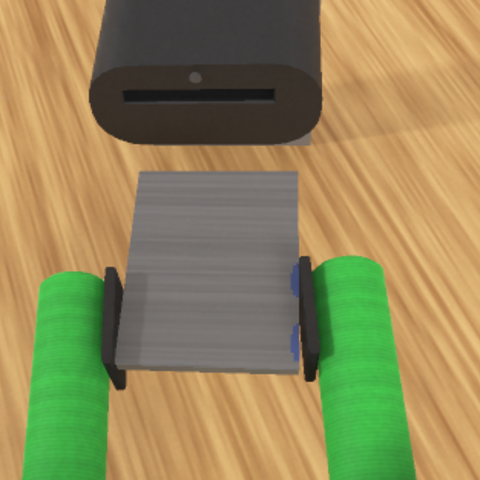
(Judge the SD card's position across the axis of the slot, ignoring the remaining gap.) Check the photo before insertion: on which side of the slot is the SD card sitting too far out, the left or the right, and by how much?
The right, 4.1 mm
